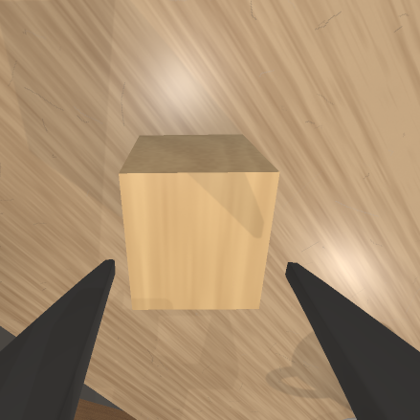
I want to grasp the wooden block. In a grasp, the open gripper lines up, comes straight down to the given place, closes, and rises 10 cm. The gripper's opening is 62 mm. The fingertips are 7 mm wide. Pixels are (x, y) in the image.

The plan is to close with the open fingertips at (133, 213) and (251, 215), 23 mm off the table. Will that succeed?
Yes.
